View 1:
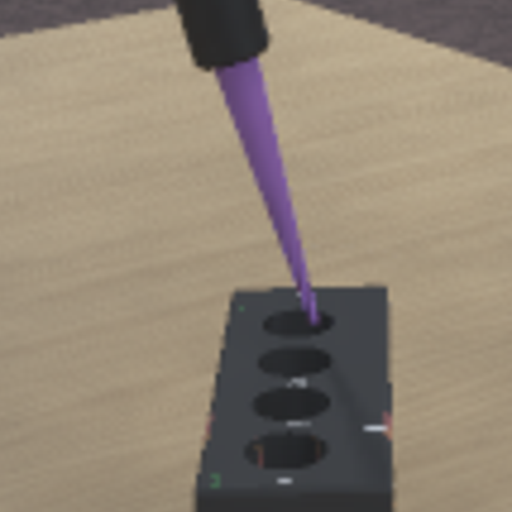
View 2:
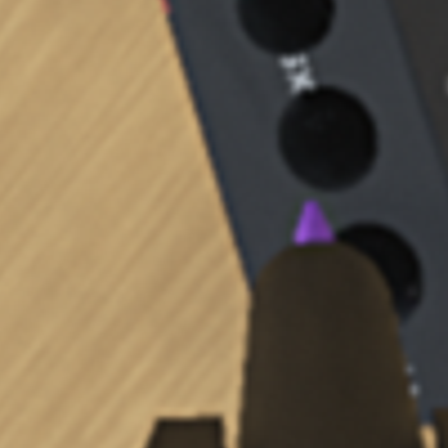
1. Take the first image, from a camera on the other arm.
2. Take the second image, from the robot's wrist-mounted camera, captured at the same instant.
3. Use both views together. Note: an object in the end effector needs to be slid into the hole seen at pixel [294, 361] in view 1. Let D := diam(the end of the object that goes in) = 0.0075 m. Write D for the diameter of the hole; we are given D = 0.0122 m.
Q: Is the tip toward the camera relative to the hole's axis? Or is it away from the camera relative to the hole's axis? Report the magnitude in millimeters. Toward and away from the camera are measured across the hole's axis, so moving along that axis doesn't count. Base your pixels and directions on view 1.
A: away, 6.2 mm
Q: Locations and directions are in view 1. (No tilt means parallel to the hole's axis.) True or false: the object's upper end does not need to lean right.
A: false
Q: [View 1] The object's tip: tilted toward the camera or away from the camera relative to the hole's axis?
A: toward
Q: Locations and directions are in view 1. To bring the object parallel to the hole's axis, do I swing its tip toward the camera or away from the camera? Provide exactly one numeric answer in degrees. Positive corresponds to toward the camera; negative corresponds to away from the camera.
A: -3.5
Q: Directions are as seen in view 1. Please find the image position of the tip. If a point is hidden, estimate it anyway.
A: [314, 321]
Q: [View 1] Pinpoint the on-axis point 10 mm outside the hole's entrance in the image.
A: [292, 303]
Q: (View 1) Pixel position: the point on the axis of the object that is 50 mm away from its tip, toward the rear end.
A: [225, 29]
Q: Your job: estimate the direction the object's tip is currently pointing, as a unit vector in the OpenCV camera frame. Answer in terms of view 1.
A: [0.29, 0.92, 0.27]
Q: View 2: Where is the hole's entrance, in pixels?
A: [327, 138]
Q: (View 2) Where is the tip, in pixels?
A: [312, 208]
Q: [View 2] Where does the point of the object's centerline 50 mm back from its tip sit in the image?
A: [321, 327]
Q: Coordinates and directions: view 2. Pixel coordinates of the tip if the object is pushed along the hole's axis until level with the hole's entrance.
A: [320, 200]
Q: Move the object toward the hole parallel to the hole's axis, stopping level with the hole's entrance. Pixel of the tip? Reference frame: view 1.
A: [315, 345]
